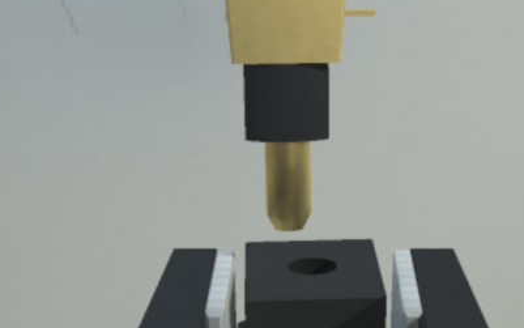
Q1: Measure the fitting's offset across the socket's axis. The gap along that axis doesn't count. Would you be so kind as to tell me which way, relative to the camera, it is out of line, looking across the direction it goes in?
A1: Toward the camera

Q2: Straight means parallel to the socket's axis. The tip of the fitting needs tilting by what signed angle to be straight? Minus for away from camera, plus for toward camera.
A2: -11°

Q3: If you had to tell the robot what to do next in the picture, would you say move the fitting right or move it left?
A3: I'd say move it right.

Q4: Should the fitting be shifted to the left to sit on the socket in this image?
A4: No

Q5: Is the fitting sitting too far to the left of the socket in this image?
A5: Yes
